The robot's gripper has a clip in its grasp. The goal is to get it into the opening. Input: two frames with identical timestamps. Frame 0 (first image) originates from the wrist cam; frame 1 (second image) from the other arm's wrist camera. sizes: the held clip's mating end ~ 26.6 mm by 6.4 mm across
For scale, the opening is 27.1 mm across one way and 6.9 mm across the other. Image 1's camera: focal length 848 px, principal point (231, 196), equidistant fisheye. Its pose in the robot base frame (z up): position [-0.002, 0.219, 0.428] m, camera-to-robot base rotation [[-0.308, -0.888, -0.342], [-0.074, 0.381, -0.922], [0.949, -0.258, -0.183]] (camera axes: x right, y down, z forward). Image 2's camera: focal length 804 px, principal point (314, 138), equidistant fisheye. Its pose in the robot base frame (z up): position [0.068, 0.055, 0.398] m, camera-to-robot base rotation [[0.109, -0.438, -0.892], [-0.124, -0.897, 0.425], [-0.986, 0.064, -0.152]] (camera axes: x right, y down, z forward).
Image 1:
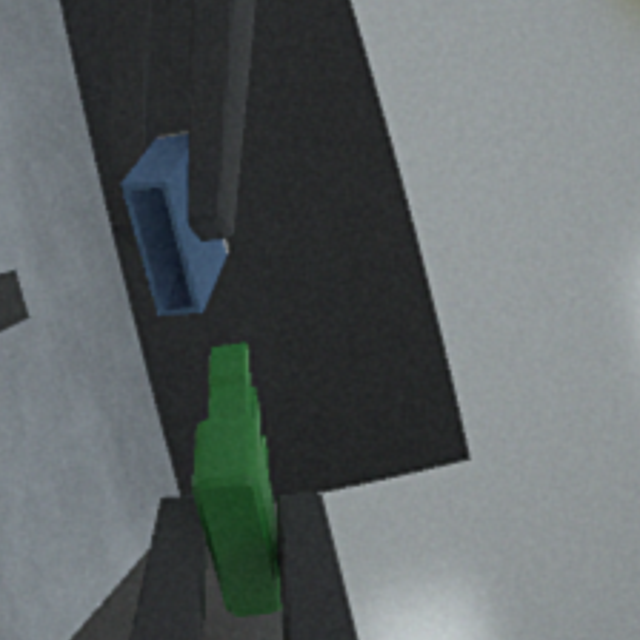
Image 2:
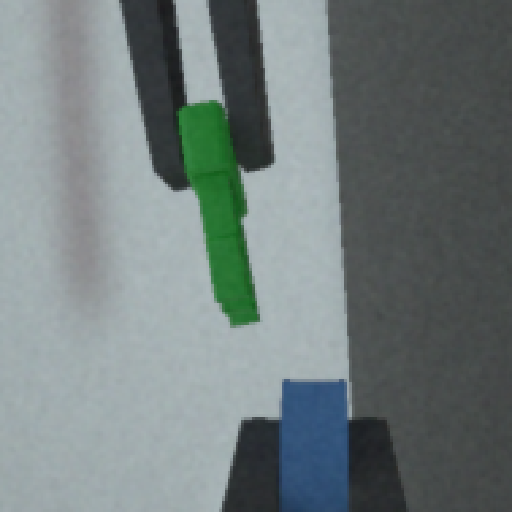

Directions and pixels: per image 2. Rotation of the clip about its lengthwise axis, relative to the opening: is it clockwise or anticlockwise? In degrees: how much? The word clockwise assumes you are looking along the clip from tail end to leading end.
clockwise, 2°

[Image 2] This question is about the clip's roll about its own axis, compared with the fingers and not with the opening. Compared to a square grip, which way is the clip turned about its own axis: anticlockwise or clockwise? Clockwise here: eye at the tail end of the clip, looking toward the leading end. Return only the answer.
anticlockwise

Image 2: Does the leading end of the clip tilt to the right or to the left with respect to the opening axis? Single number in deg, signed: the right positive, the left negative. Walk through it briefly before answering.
Leading end at (239, 312)
30 mm back along its center line: (216, 176)
If it were straight, that would be at (244, 174)
The difference has a component of 27.7 px to the left
At about 4.7 px/mm, that's 27.7 / 4.7 = 5.9 mm
Its tail end leans asin(5.9 / 30) = 11° that way, so its leading end points to the right
Final answer: +11

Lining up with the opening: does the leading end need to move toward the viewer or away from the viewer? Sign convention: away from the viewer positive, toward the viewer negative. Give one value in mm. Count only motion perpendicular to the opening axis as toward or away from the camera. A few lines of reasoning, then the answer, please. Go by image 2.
Image 2: leading end at (239, 312), opening at (314, 393)
Image 1: leading end at (239, 398), opening at (162, 251)
Let g be the gap along the axis, d the offset away from image 2's camera, and s the offset to the right in image 2
s ≈ -13.7 mm
In image 2 it looks 16.1 mm out along the axis: 0.99 g - 0.14 d - 0.01 s = 16.1
In image 1 it looks 17.0 mm out along the axis: 0.54 g + 0.62 d + 0.57 s = 17.0
Solving: g = 19.4 mm, d = 23.1 mm
Final answer: -23.1
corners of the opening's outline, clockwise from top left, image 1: (128, 190), (162, 186), (194, 308), (162, 310)
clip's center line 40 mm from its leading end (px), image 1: (241, 554)
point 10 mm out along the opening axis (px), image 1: (148, 276)
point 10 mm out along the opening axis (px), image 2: (314, 334)
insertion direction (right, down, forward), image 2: [0.00, 0.90, -0.44]
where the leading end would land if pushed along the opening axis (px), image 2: (236, 408)
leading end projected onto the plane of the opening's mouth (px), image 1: (257, 341)

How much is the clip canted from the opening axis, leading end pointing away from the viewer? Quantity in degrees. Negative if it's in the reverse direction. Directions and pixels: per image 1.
+6

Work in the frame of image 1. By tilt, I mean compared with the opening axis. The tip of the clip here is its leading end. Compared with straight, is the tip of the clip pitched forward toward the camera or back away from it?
The tip is pitched back away from the camera.

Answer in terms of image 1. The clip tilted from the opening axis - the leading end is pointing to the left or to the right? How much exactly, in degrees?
left, 10°
